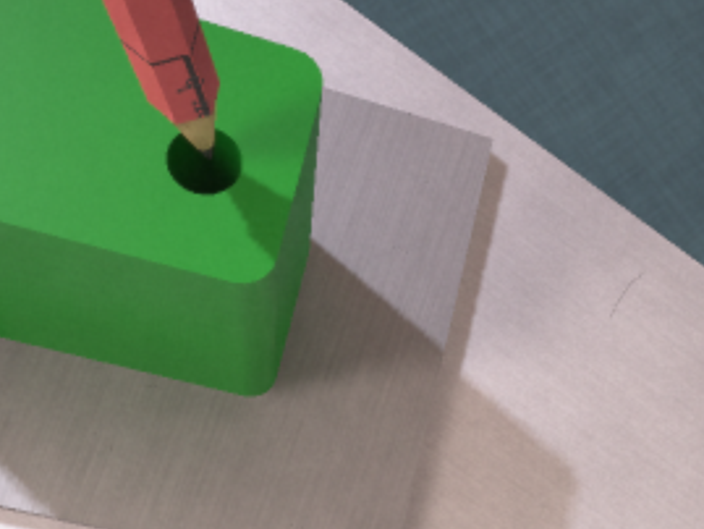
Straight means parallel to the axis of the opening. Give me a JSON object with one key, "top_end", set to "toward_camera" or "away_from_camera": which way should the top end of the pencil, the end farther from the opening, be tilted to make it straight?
{"top_end": "toward_camera"}
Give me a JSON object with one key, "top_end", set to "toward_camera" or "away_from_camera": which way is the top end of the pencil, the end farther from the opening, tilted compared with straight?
{"top_end": "away_from_camera"}
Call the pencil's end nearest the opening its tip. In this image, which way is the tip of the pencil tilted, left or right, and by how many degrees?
Right, 6 degrees
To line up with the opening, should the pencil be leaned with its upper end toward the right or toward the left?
Its upper end should be leaned toward the right.
